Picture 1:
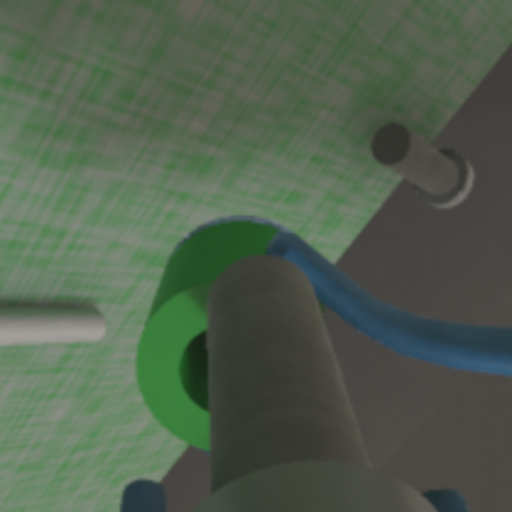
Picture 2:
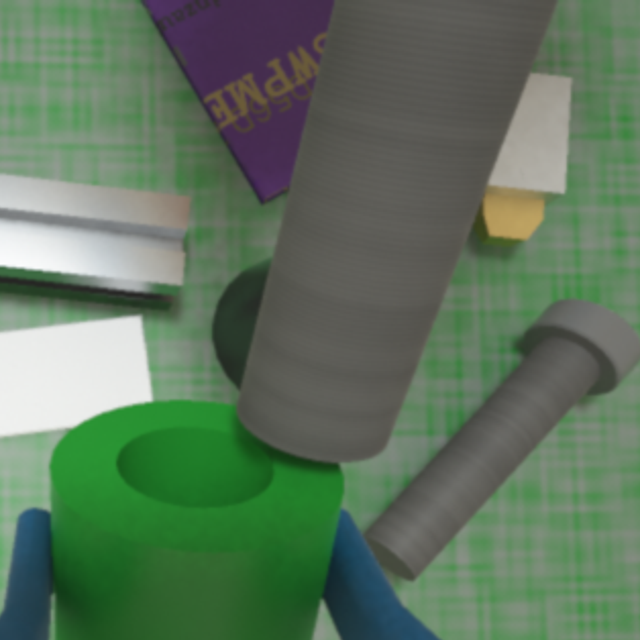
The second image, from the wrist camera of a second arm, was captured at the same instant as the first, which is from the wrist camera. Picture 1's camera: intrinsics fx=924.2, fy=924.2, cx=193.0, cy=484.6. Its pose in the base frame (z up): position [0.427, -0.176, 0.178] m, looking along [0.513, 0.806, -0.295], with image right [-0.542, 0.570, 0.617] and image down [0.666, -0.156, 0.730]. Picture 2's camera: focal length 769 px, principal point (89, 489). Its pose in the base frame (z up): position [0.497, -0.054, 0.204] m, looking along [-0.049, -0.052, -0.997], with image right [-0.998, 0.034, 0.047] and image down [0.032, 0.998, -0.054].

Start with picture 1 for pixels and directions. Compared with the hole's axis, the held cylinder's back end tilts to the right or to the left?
Right

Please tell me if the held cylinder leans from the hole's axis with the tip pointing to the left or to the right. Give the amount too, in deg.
Left, 5.1°

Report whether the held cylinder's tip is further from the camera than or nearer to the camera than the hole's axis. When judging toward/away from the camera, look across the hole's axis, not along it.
Nearer

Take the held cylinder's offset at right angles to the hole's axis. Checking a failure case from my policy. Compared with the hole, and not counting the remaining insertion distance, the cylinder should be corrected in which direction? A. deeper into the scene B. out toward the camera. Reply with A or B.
A

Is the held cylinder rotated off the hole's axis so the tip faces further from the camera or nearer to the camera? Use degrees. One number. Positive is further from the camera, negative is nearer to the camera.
3.8
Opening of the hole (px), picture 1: (230, 372)
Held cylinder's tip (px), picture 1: (261, 308)
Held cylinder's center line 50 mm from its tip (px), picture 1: (292, 495)
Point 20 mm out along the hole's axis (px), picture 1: (220, 442)
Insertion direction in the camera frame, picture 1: [0.10, -0.55, 0.83]
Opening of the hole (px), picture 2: (194, 464)
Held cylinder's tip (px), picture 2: (311, 420)
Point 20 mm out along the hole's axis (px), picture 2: (212, 259)
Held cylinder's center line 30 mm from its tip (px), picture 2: (415, 86)
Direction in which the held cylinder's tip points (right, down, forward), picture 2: [-0.10, 0.81, 0.57]
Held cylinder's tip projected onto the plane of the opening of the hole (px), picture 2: (306, 446)
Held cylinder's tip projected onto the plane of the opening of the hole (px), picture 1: (262, 299)

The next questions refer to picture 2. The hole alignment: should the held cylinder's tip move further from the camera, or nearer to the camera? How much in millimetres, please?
Nearer, 6.2 mm

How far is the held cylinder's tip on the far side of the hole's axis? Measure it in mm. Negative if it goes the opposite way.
6.2

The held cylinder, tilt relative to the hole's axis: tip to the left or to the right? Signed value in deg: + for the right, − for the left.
-6.3

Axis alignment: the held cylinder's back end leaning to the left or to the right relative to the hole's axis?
Right
